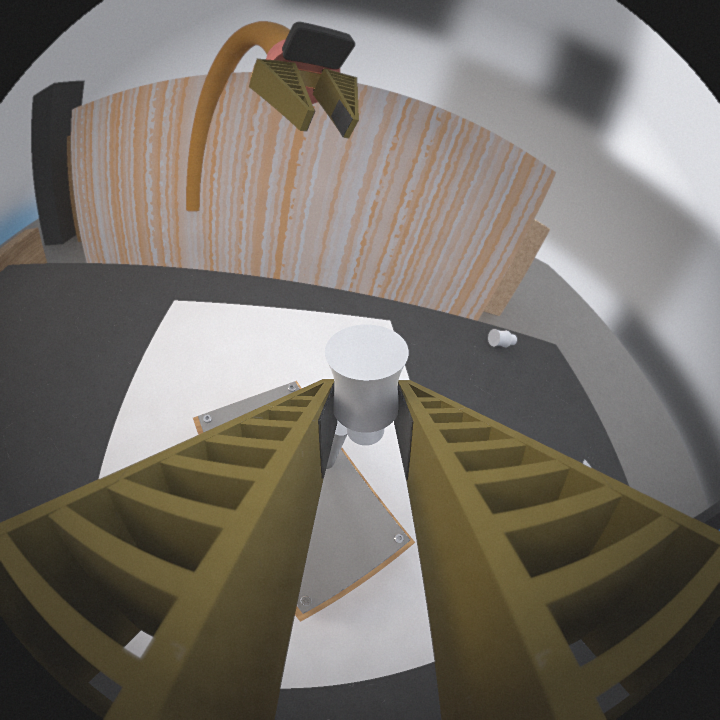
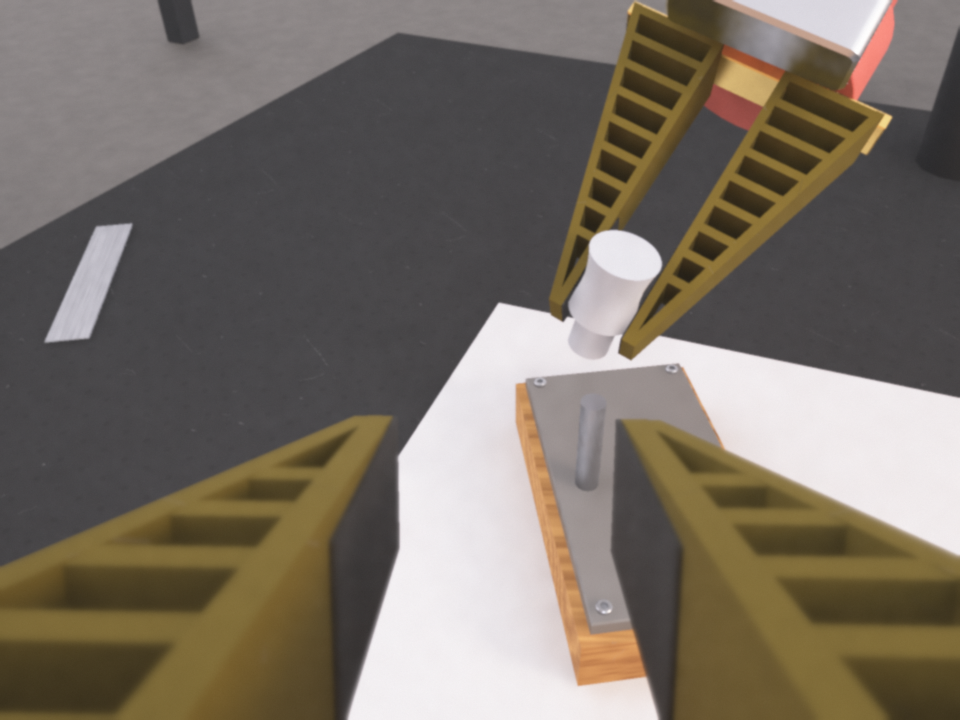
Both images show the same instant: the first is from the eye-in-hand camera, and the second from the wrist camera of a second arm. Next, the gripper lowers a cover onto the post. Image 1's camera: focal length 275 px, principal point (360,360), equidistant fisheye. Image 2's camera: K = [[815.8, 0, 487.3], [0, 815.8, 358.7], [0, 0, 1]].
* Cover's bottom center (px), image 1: (365,429)
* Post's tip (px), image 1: (340,426)
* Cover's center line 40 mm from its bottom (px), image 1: (366,354)
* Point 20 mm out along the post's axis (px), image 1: (349,402)
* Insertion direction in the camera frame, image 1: [-0.25, 0.68, 0.69]
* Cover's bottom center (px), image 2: (587,344)
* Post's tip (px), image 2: (593,402)
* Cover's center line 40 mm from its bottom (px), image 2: (623,259)
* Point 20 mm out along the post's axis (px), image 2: (597,358)
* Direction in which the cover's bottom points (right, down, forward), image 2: [-0.19, 0.66, 0.72]
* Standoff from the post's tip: 17 mm
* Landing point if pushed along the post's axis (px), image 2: (585,380)
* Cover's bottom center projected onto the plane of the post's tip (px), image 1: (355,447)
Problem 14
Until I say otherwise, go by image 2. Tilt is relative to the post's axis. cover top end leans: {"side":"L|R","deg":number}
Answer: {"side":"R","deg":13}
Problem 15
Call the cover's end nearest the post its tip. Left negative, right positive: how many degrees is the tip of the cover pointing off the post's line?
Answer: -13°
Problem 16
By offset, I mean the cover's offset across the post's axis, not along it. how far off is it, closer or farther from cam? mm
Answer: farther, 12 mm
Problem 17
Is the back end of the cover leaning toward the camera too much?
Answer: Yes
